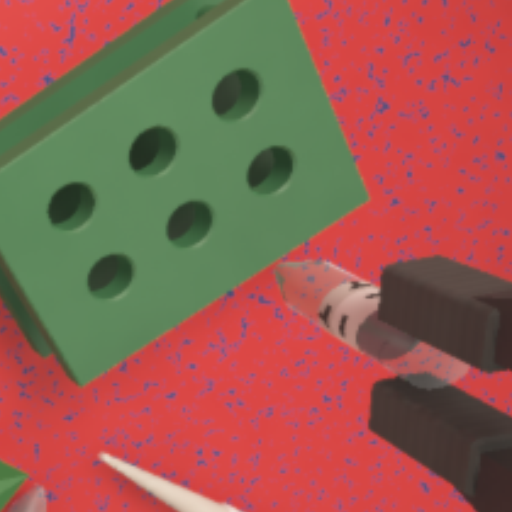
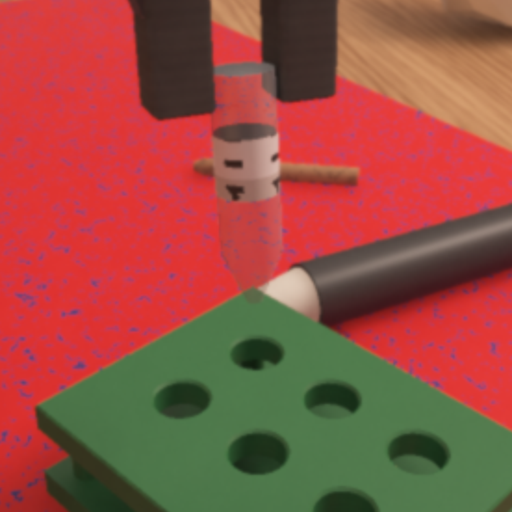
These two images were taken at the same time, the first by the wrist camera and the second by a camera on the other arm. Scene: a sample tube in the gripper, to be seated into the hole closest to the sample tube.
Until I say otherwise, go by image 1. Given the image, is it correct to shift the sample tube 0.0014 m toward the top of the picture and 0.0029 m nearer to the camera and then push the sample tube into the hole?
No. That move goes the wrong way. Swing the sample tube's tail end 5° toward the top of the picture and 7° further from the camera, pivoting on its tip. Shift the sample tube 0.0014 m toward the top of the picture and 0.0029 m further from the camera. Then guide it straight in.
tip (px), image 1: (280,269)
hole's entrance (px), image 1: (191,225)
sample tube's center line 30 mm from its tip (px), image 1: (414,345)
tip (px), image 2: (254,300)
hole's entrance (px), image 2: (257,451)
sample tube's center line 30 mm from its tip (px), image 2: (242,100)
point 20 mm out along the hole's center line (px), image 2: (259,352)
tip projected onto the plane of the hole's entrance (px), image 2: (252,437)
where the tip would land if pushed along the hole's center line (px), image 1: (175,226)
